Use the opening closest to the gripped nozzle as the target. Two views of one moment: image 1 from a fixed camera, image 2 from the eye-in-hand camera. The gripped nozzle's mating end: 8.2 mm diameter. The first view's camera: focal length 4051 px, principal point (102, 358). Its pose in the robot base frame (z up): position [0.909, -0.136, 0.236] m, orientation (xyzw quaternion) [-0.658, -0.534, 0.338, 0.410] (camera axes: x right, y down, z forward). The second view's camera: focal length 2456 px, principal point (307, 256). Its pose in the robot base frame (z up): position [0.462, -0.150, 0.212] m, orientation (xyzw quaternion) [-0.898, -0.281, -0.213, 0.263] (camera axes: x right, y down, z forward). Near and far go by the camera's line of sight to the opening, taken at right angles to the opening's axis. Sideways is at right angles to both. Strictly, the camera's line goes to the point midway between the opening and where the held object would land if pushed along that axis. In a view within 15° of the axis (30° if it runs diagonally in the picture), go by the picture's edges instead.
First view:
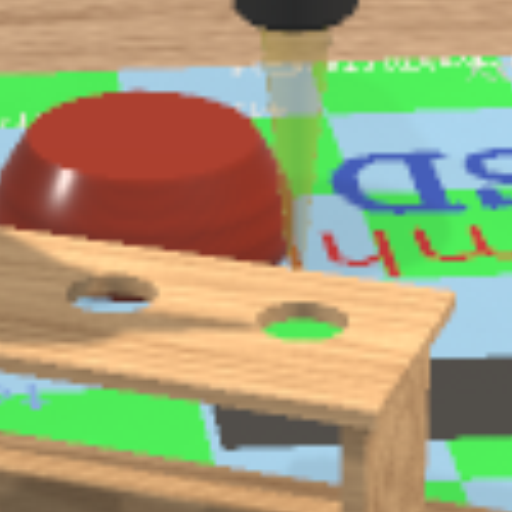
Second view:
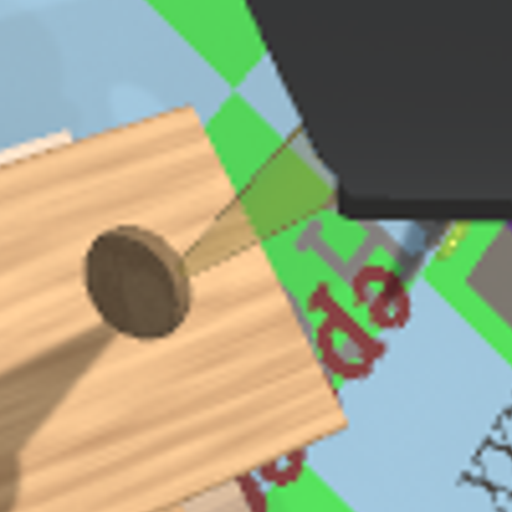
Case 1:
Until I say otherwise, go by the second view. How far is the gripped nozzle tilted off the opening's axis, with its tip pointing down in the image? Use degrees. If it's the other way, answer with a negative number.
2
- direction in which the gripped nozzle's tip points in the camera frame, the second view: [-0.50, 0.36, 0.79]
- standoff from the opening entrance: 7.3 mm
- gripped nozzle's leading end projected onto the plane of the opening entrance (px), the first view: (295, 326)
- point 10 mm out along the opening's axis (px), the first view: (303, 241)
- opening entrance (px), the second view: (138, 282)
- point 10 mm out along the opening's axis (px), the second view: (194, 241)
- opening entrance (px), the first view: (302, 321)
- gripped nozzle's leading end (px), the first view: (296, 267)
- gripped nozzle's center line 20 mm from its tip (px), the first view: (295, 102)
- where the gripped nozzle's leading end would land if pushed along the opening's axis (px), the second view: (143, 299)
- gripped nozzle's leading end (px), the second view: (184, 270)
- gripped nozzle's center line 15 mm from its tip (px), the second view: (270, 202)
